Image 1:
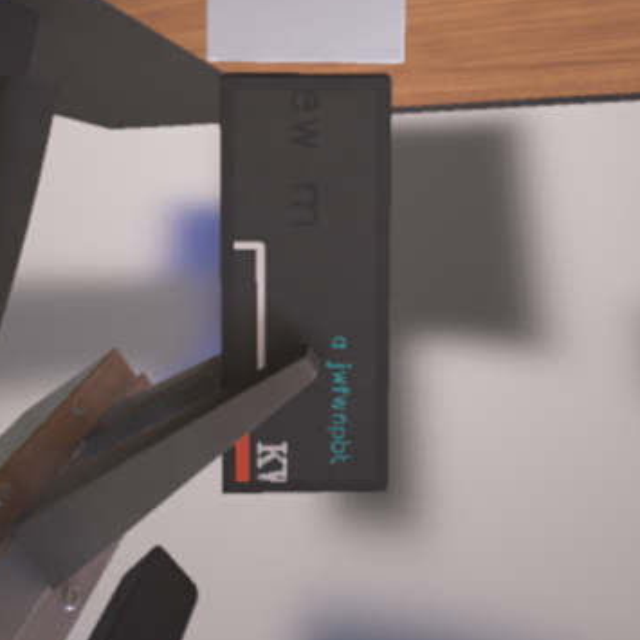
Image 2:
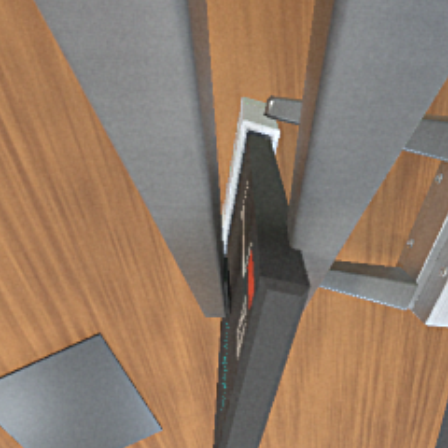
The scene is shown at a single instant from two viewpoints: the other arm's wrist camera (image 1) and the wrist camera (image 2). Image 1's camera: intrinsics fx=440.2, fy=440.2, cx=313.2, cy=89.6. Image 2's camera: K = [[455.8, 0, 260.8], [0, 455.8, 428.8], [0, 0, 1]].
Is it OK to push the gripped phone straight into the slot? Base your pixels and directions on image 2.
Yes. It's lined up and straight, so guide it straight in.
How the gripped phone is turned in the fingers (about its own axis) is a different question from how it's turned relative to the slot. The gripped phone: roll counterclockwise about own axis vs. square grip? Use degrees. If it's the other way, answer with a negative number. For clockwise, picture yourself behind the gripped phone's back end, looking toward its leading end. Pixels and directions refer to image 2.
-11
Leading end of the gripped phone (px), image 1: (305, 72)
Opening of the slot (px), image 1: (305, 61)
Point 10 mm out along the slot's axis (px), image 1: (305, 96)
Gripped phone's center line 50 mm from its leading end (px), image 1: (305, 243)
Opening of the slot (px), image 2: (245, 204)
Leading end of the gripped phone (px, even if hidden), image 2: (245, 206)
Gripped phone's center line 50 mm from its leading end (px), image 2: (247, 256)
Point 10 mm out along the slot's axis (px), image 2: (245, 211)
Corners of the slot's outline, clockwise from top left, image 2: (247, 129), (271, 136), (244, 266), (223, 261)
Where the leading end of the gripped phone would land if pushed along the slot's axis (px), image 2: (245, 204)
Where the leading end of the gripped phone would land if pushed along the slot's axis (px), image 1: (306, 61)
